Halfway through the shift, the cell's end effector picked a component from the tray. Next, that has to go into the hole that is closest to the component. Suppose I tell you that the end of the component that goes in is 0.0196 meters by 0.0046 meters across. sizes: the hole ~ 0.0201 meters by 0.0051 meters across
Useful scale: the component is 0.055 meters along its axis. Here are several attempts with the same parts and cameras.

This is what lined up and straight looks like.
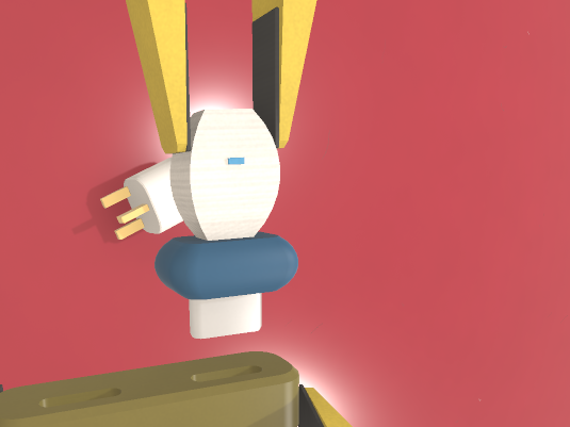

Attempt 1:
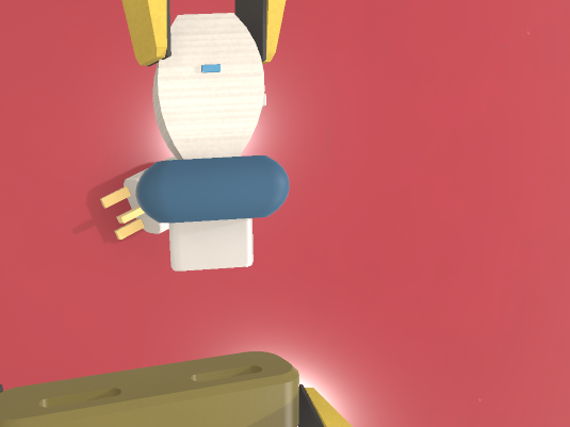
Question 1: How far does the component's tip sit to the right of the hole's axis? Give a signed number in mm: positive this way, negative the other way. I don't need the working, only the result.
-3.1
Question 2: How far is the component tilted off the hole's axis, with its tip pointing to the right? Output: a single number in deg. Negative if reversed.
1
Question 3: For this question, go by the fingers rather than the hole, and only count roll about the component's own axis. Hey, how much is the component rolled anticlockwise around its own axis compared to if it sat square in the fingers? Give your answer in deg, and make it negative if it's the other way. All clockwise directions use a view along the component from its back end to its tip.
-19
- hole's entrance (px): [227, 373]
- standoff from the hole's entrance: 30.1 mm

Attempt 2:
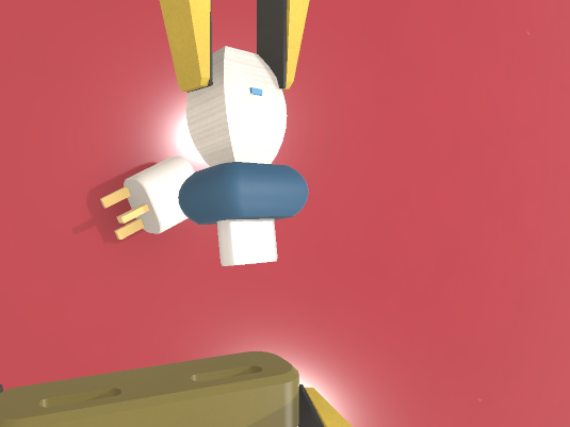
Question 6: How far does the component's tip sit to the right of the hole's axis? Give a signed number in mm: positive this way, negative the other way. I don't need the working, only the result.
6.4
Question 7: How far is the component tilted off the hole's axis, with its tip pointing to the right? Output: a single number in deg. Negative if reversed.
4
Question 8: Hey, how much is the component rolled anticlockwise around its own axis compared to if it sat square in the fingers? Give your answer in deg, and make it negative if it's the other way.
11
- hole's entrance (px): [227, 373]
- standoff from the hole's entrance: 28.0 mm

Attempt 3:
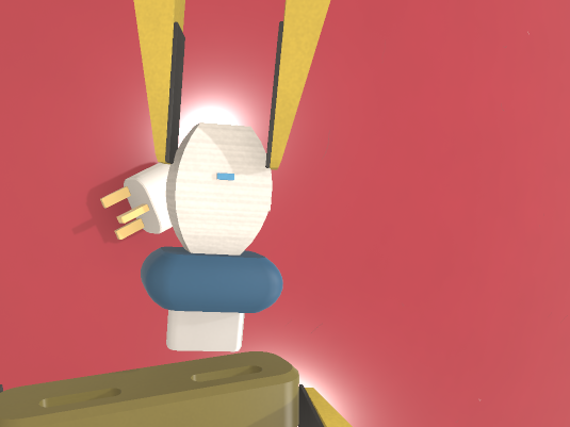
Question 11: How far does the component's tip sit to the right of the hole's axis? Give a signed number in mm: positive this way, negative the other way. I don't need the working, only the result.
-5.9
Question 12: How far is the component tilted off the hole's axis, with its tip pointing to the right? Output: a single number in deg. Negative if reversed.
-6
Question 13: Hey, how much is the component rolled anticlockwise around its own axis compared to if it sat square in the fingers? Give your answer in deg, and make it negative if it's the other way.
19
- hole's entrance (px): [227, 373]
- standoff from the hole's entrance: 8.0 mm

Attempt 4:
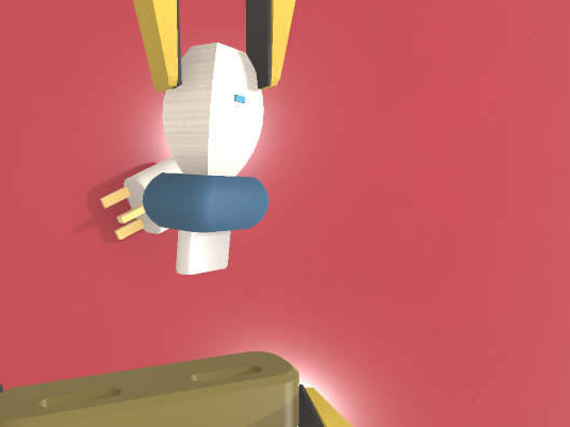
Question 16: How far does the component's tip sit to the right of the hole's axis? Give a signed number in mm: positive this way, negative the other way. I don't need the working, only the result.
-5.8
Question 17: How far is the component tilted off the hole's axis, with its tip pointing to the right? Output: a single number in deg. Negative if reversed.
-6
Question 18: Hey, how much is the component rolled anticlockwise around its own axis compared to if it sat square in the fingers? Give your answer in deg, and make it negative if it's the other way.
30
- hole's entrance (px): [227, 373]
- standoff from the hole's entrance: 26.8 mm
